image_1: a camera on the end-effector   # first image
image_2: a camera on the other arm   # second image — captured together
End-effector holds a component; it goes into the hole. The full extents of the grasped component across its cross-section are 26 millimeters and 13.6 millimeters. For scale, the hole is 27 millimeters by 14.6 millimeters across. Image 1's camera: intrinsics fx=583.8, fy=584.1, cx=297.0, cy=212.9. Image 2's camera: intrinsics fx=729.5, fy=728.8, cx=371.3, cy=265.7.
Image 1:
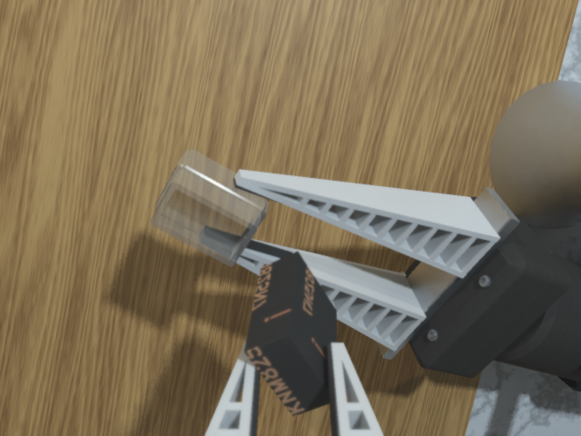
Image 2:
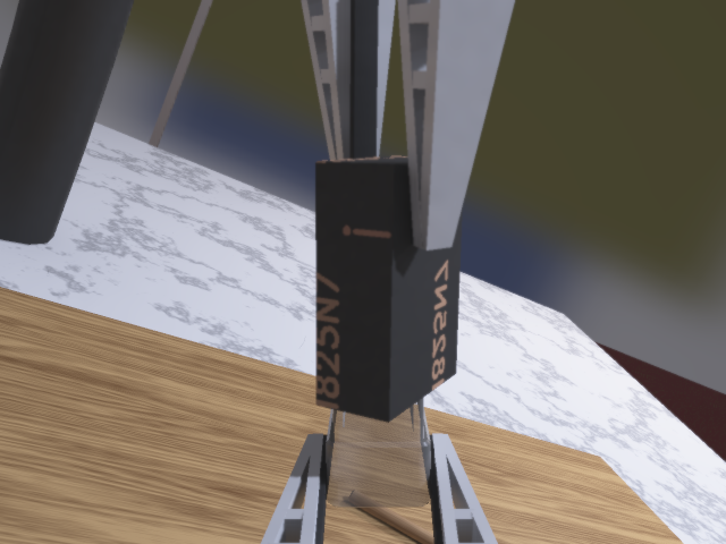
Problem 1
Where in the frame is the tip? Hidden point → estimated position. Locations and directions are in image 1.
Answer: (299, 288)

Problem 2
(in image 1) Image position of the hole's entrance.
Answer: (203, 225)

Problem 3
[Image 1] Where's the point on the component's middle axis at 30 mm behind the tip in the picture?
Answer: (293, 352)

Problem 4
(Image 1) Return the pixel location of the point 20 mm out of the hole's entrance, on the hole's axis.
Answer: (188, 259)

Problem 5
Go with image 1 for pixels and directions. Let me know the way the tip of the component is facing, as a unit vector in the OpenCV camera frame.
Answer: [0.06, -0.48, 0.88]

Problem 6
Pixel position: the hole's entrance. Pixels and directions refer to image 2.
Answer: (377, 372)

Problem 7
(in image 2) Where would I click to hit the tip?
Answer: (390, 389)

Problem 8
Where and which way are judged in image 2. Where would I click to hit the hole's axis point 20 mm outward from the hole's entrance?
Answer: (378, 284)

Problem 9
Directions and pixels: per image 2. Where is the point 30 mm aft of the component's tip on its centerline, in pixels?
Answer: (393, 217)

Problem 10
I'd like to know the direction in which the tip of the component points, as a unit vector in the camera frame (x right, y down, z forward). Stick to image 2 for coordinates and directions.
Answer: [-0.01, 0.98, 0.19]

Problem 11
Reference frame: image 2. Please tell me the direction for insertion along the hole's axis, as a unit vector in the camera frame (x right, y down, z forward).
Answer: [0.00, 0.98, 0.18]

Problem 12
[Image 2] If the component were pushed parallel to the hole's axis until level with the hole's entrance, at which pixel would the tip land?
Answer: (390, 437)

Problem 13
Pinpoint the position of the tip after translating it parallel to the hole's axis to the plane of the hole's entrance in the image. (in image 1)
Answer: (301, 273)

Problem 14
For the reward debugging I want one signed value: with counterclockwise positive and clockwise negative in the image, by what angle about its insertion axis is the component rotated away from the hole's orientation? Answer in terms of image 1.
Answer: -30°

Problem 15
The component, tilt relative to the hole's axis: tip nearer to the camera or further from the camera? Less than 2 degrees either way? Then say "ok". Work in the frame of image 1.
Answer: ok

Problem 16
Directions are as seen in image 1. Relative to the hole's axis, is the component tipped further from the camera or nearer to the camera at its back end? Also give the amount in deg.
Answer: 0 degrees

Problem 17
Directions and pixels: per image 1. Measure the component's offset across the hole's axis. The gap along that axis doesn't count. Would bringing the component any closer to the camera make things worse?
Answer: No

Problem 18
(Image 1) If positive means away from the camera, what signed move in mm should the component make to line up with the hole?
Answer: -8.3 mm

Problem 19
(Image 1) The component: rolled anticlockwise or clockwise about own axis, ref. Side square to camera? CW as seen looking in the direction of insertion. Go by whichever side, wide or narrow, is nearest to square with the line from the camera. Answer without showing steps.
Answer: Anticlockwise

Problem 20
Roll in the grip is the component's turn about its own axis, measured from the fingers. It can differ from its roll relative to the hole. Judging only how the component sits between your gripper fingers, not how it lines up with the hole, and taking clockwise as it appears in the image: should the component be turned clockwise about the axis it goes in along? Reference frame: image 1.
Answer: Yes

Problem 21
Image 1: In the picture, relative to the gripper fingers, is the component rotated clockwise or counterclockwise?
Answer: It's rotated counterclockwise.

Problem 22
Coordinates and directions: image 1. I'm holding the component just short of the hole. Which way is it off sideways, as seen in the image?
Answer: Right.

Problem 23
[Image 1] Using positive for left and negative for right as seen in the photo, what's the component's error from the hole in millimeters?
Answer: -35.3 mm
